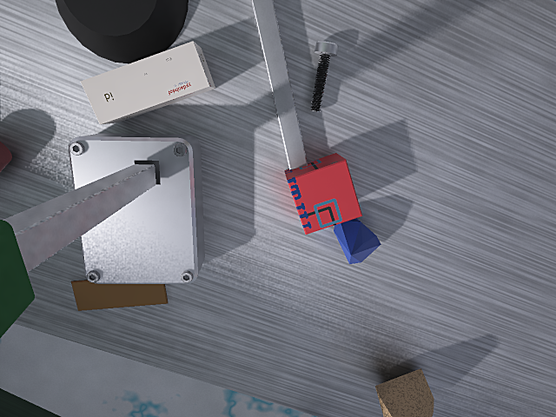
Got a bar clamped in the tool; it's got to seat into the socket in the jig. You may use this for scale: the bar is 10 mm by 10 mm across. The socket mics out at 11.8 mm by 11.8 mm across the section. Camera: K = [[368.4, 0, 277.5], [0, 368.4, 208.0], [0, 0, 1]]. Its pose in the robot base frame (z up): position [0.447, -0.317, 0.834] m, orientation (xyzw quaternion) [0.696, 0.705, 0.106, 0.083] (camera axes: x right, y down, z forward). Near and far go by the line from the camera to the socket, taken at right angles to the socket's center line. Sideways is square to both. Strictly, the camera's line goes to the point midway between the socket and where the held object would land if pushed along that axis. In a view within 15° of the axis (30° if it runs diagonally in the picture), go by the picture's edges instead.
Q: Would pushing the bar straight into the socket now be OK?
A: Yes. It's lined up and straight, so slide it straight in.
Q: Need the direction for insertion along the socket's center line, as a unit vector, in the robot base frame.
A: [0.00, 0.00, -1.00]
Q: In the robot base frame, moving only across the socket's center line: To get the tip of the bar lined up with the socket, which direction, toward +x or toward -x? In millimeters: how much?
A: -x, 0.4 mm
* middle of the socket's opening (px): [147, 172]
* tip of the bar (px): [144, 174]
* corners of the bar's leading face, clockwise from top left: [133, 164], [154, 164], [156, 185], [135, 185]
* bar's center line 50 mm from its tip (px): [98, 200]
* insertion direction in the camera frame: [-0.03, -0.27, 0.96]
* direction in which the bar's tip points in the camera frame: [-0.03, -0.26, 0.96]
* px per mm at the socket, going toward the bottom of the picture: 2.1
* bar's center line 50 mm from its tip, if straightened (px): [98, 200]
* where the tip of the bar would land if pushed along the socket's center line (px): [147, 173]
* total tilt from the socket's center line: 0 deg
